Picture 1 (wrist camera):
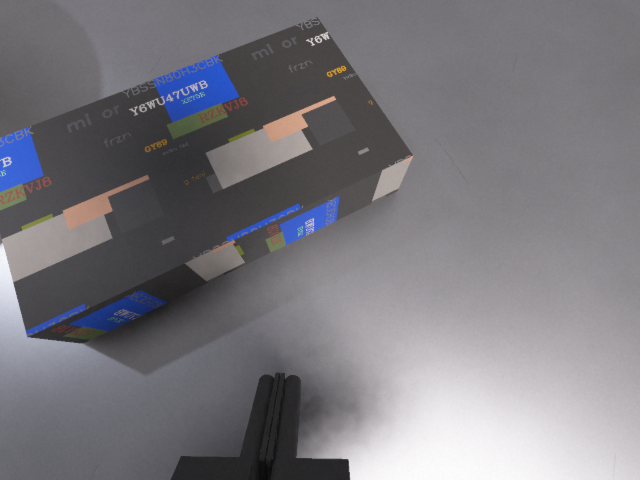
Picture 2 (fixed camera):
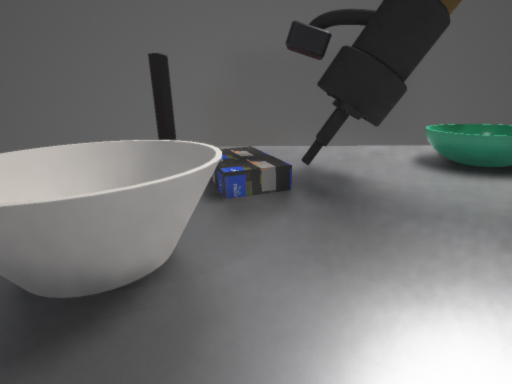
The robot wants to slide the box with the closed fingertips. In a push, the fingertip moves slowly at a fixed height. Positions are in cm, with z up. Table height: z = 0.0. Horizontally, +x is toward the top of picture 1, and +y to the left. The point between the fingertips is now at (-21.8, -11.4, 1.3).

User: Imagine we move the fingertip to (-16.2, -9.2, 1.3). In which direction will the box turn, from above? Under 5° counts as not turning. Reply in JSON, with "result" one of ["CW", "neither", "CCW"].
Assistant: {"result": "neither"}
